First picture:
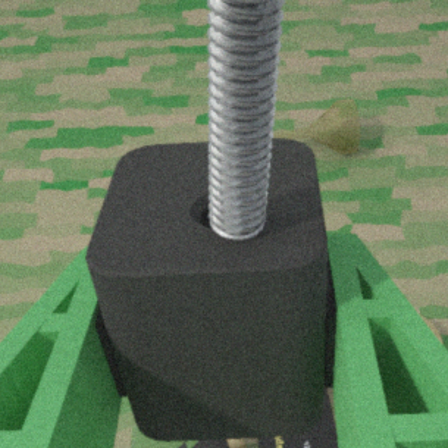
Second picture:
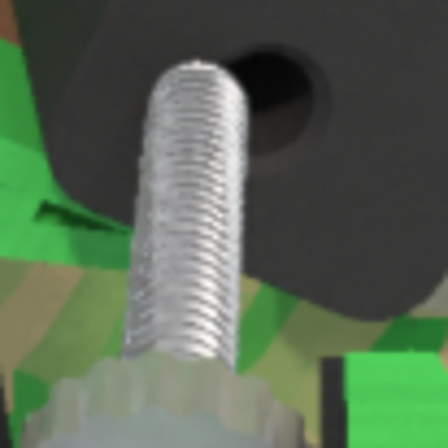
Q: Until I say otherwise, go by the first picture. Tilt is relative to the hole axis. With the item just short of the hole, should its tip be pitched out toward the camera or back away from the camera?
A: Out toward the camera
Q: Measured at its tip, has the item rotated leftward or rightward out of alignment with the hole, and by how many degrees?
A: Leftward, 6°
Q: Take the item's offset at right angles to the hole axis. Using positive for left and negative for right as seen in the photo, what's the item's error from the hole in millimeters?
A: -0.8 mm
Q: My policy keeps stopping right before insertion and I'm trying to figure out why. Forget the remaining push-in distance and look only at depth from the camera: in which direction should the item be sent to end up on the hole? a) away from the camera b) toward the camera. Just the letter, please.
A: a
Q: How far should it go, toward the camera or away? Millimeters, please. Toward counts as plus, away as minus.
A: -4.2 mm
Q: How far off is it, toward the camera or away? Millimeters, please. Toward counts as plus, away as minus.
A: +4.2 mm
